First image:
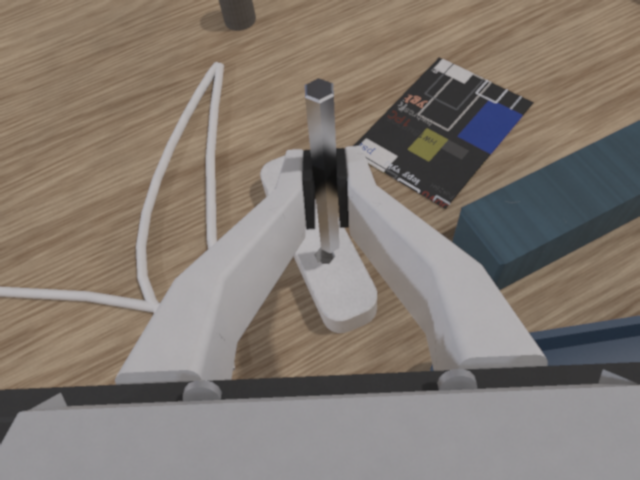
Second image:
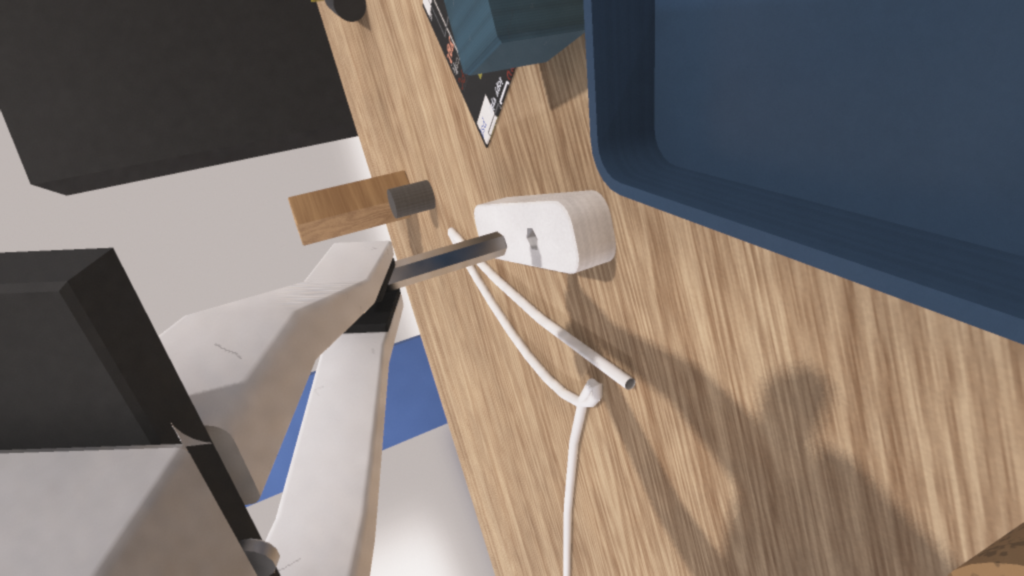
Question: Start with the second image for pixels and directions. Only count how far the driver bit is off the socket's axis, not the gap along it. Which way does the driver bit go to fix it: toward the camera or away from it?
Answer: Away from the camera, 2 mm.
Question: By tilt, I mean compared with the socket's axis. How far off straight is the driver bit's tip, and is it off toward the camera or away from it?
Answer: 3°, away from the camera
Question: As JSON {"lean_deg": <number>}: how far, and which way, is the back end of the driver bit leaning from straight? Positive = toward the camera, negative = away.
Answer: {"lean_deg": 3}
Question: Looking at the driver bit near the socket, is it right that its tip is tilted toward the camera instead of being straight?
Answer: No
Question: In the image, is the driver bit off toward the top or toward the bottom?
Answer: Top
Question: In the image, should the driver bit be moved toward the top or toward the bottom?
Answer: Bottom
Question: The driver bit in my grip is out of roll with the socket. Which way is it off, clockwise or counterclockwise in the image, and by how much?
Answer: Clockwise, by 21°.
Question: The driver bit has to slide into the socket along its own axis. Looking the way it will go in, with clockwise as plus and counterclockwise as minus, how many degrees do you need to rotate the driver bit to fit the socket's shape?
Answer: -21°
